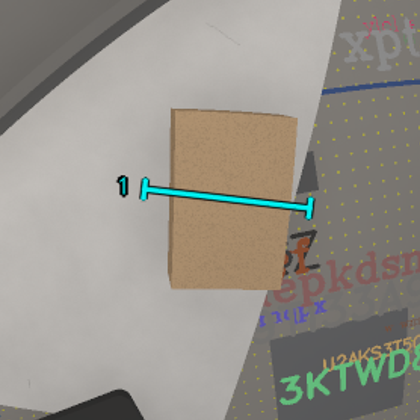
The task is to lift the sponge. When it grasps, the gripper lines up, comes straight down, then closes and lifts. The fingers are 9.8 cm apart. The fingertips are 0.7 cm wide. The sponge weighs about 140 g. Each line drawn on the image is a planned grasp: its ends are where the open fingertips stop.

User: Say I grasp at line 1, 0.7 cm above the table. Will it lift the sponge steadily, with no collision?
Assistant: No
